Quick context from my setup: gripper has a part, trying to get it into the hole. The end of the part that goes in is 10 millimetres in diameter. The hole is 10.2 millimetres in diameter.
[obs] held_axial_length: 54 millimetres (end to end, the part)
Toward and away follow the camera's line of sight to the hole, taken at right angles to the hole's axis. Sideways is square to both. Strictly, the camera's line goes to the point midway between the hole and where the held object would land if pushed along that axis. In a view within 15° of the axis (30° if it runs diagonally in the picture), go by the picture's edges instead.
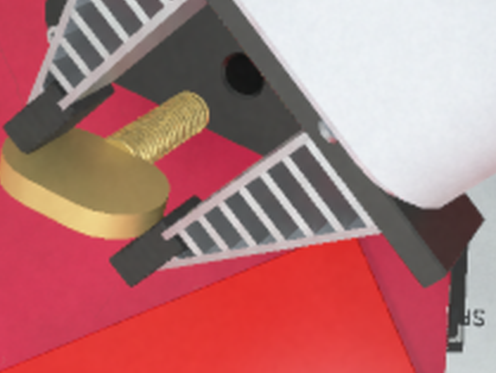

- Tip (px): [191, 111]
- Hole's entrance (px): [242, 76]
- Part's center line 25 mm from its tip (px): [131, 149]
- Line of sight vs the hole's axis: 34 degrees
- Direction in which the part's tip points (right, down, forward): [0.32, -0.40, 0.86]
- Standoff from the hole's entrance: 18.8 mm
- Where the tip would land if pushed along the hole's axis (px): [230, 85]
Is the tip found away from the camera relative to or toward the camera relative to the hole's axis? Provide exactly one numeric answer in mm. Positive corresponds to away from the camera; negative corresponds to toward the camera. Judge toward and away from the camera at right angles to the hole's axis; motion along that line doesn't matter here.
4.6
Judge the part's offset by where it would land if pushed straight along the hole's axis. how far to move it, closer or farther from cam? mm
closer, 4.6 mm
